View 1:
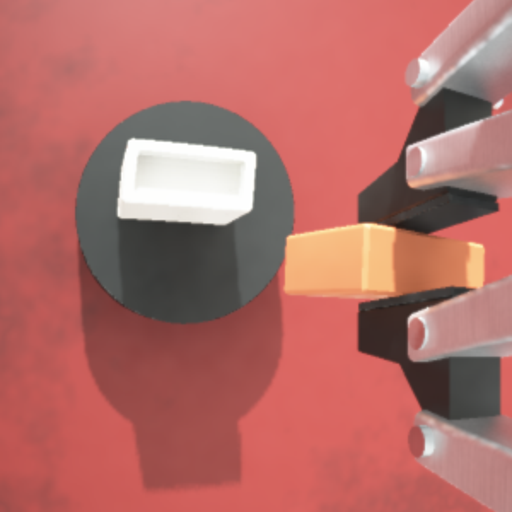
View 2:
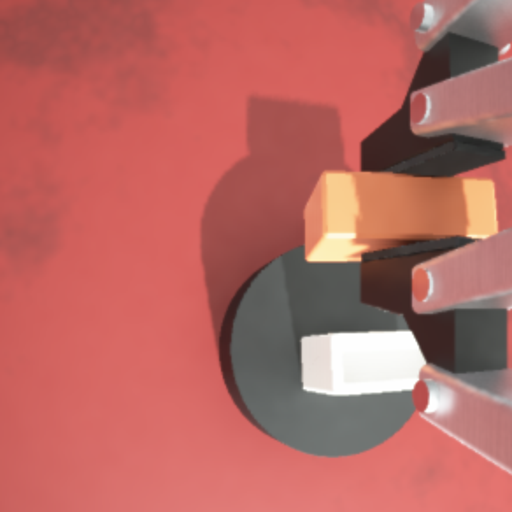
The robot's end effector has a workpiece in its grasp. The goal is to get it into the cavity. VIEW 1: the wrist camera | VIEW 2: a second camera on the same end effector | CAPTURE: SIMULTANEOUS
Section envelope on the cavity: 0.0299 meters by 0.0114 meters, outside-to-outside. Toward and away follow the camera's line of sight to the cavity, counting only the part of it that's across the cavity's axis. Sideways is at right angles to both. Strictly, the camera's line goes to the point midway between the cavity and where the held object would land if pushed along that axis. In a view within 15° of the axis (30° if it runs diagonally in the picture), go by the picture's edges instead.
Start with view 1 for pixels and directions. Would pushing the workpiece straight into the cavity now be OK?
No. Swing the workpiece's back end 6° up in the image and 10° closer to the camera, pivoting on its leading end. Shift the workpiece 35.3 mm up in the image and 7.8 mm closer to the camera. Then push it straight in.
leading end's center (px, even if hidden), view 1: (346, 270)
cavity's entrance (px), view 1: (190, 175)
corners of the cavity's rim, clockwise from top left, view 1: (137, 149), (246, 160), (243, 201), (133, 192)
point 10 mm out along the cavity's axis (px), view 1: (198, 166)
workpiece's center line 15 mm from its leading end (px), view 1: (399, 267)
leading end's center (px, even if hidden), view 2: (378, 234)
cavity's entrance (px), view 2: (390, 361)
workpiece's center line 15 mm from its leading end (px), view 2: (400, 216)
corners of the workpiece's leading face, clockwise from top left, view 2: (307, 210), (443, 212), (445, 258), (308, 258)
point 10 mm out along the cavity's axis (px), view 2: (407, 361)
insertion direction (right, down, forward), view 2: [-0.46, 0.10, 0.88]
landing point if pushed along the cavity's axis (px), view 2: (305, 267)
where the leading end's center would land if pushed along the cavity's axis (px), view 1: (272, 279)
